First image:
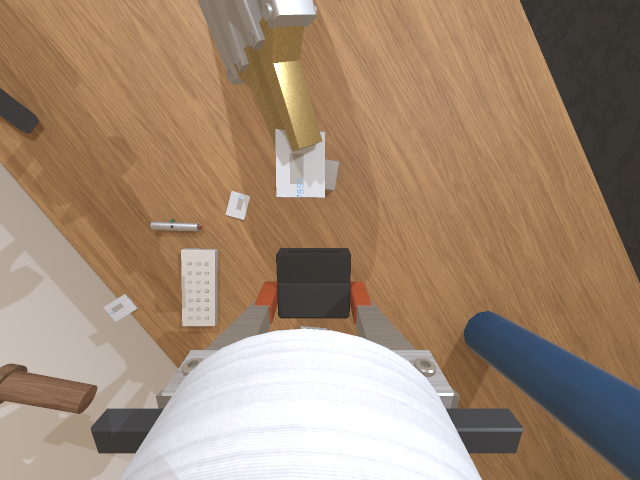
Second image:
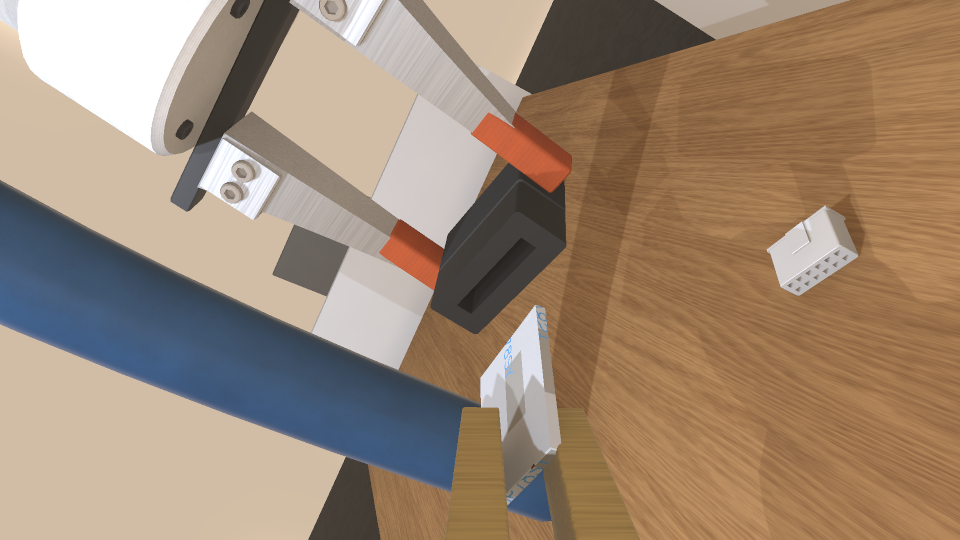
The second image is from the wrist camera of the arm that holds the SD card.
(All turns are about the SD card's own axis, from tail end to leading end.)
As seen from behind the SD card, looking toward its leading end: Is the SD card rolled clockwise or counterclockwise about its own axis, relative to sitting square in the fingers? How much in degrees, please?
25° clockwise
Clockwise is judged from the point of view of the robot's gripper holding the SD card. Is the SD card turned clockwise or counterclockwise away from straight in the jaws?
Clockwise
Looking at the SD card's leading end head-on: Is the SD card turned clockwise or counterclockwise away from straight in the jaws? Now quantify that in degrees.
25° counterclockwise
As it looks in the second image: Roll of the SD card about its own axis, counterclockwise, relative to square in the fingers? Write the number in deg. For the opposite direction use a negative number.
-25
